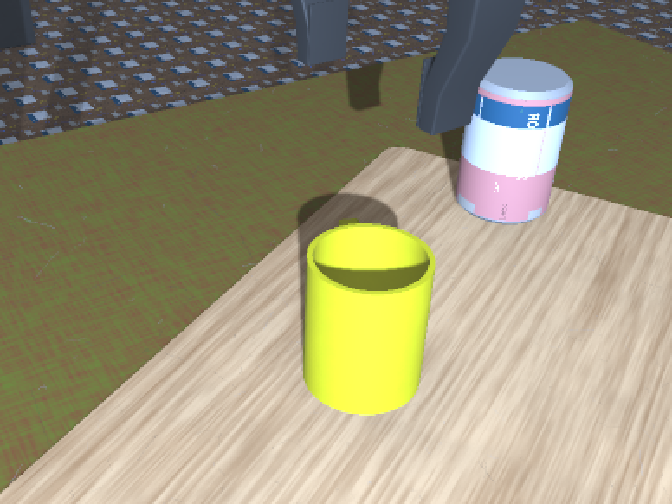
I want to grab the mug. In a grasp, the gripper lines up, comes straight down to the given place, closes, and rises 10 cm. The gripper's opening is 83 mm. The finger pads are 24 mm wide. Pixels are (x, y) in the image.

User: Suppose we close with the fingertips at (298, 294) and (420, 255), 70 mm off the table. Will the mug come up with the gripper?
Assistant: Yes.
